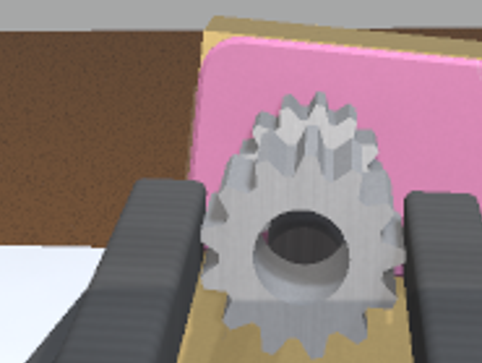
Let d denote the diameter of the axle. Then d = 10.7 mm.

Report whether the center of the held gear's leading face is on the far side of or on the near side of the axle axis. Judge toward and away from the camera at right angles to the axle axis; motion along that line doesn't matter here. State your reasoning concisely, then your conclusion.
Leading end at (304, 220), axle at (303, 270)
Gap along the axis ≈ 2.6 mm
Pushed straight on, it lands at (304, 212)
Its miss has a component of 57.4 px to the near side
Scale that way ≈ 7.93 px/mm
Offset = 57.4 / 7.93 = 7.2 mm
Answer: Near side
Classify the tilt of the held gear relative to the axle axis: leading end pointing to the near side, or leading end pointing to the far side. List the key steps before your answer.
If it were straight, the held gear would be seen about 20° from end-on
It's seen about 26° from end-on
Its rear end leans 26 - 20 = 6° to the far side, so its leading end points to the near side
Answer: Near side
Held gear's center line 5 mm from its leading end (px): (302, 240)
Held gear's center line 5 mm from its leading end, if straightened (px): (302, 235)
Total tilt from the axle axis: 7°
